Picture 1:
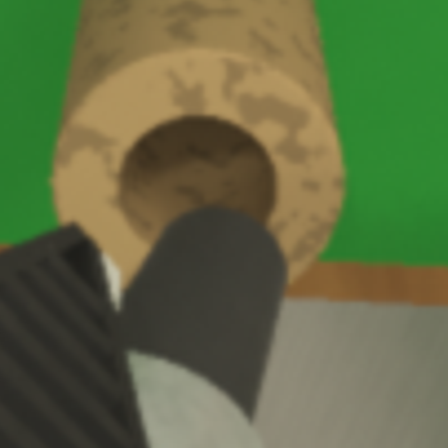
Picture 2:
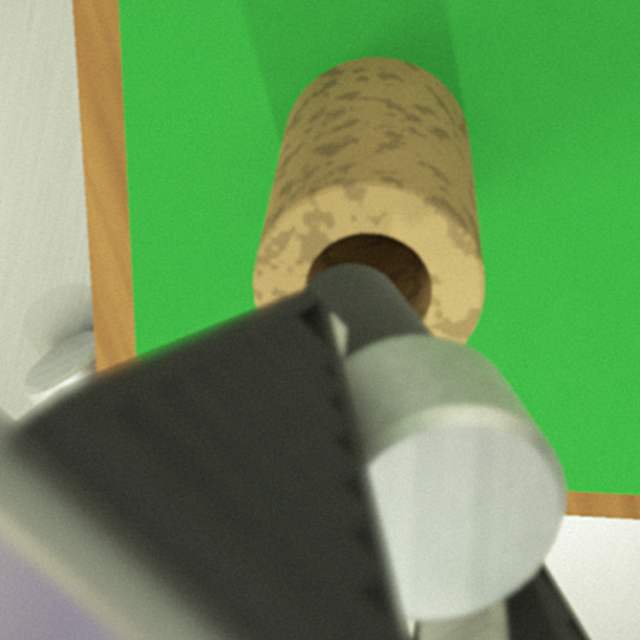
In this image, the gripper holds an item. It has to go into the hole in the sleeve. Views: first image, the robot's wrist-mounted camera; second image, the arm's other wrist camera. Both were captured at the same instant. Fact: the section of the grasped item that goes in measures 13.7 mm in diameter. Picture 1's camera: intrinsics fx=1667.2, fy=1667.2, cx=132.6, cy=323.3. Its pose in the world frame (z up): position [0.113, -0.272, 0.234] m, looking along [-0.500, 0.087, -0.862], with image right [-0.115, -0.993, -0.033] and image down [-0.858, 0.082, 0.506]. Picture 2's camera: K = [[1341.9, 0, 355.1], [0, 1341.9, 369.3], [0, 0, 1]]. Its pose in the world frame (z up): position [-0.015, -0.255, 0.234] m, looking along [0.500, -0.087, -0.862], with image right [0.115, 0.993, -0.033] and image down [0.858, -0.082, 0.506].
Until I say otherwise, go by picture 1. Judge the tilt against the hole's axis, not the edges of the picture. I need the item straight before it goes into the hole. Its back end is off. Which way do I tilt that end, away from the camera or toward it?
Toward the camera.
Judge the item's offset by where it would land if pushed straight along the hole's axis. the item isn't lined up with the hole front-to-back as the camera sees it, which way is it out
back, away from the camera
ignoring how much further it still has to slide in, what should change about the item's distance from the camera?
make it closer
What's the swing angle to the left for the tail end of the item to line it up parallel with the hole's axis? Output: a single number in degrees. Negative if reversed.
-13.7
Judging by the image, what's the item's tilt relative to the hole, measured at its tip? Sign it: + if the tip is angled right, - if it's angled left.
13.7°
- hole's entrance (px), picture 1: (197, 189)
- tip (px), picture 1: (220, 266)
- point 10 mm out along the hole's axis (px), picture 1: (197, 242)
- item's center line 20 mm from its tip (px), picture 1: (158, 410)
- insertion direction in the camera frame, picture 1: [0.03, -0.51, 0.86]
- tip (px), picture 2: (347, 315)
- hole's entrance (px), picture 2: (368, 290)
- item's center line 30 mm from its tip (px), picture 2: (418, 459)
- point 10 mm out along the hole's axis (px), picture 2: (366, 335)
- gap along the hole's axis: 9.9 mm
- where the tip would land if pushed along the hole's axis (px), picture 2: (350, 272)
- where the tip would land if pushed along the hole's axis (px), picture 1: (219, 212)
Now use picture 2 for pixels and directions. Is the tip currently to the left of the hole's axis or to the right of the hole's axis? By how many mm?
left, 2.1 mm
